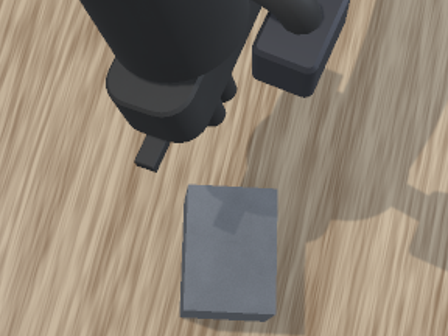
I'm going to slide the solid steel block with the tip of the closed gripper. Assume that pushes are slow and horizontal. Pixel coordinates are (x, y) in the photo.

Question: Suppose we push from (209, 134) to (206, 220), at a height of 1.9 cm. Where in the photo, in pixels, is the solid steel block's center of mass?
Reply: (227, 254)

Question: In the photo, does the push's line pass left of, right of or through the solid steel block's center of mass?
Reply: Left of it

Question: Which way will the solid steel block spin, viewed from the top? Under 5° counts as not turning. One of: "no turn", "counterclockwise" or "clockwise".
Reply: counterclockwise
